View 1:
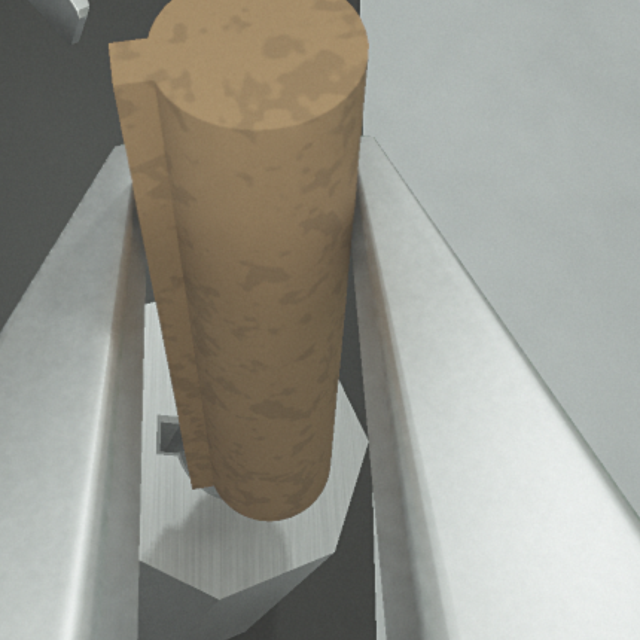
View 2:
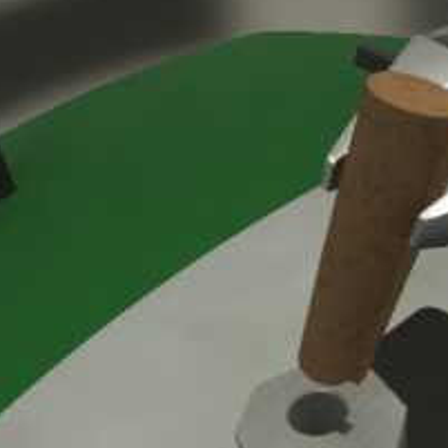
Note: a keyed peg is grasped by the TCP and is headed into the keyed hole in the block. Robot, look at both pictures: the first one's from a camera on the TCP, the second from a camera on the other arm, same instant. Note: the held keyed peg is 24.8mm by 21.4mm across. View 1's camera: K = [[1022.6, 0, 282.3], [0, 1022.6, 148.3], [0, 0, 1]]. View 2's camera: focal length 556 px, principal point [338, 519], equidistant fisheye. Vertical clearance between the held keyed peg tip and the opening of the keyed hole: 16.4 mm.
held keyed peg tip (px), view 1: [270, 460]
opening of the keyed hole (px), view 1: [234, 440]
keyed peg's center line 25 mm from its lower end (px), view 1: [268, 398]
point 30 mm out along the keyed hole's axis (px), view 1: [283, 372]
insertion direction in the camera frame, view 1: [-0.31, 0.60, 0.73]
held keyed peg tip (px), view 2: [328, 360]
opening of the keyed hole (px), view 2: [317, 411]
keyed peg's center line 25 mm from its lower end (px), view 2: [342, 314]
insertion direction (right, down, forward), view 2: [0.06, 0.52, 0.85]
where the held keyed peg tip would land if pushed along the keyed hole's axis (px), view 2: [331, 393]
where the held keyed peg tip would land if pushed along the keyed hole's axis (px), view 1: [243, 493]

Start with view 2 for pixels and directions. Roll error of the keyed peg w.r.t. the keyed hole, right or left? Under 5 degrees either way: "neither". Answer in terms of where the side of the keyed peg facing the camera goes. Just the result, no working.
right

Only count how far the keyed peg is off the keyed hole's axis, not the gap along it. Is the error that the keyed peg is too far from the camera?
Yes

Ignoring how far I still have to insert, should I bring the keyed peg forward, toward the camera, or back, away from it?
I should bring it forward.

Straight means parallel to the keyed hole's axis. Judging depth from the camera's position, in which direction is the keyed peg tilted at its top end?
Toward the camera's position

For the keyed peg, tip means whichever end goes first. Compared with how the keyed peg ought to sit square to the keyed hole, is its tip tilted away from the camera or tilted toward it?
Away from the camera

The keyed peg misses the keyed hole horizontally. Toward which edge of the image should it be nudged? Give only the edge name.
left

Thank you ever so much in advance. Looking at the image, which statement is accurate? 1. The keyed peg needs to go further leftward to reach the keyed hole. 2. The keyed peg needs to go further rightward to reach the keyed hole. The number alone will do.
1

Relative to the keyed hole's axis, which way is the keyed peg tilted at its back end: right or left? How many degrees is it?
13 degrees right

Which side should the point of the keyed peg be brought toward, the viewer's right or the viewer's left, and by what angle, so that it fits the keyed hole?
The viewer's right, 13°

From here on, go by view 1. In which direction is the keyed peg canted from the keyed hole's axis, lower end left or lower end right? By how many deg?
18 degrees right

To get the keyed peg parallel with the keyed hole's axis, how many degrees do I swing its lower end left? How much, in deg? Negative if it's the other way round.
18
